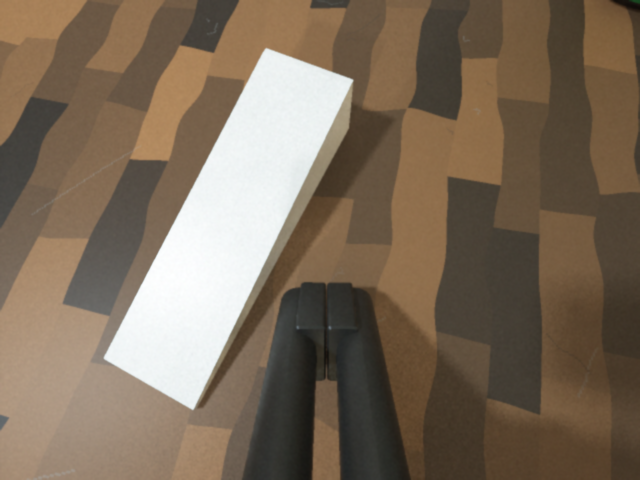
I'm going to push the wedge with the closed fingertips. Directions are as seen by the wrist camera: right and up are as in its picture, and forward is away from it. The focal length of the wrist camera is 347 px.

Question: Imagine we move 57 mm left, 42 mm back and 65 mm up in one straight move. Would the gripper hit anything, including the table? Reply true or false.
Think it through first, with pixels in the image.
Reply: Path of the gripper's tip: [326, 306] to [42, 18]
Height above the table: 6 mm to 69 mm
Nothing is in the way.
Answer: false

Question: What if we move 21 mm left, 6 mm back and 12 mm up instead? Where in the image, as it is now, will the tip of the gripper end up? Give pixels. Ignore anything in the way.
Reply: [257, 270]
